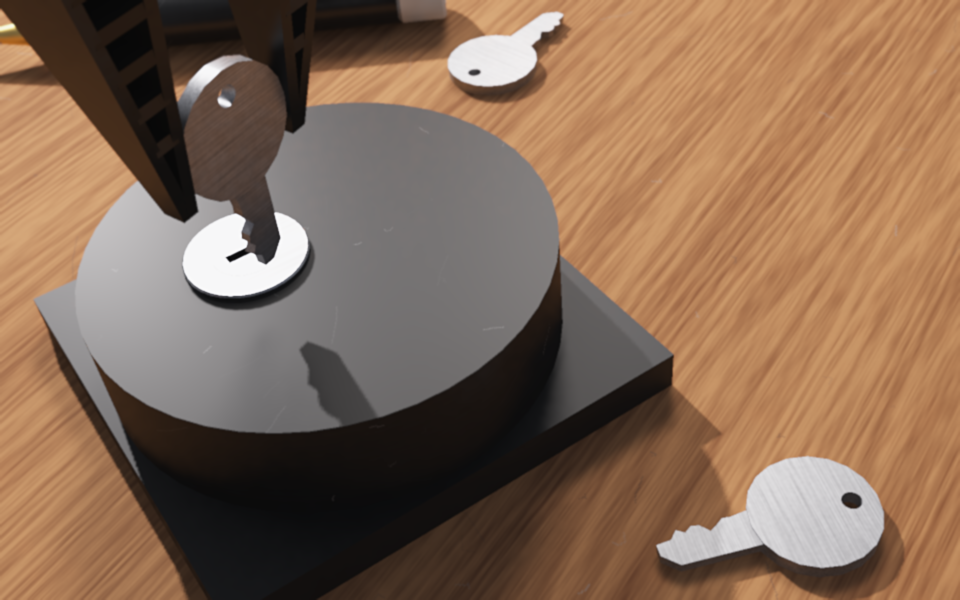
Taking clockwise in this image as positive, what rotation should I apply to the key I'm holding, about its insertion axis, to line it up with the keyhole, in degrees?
+22°

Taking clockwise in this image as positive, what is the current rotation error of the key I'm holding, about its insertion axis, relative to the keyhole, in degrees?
-22°

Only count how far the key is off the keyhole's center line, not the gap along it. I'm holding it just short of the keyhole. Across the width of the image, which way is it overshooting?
To the right.

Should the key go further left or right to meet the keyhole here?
left

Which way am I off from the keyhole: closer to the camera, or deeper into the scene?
Closer to the camera.

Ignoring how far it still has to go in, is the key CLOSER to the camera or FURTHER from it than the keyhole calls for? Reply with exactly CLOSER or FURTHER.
CLOSER
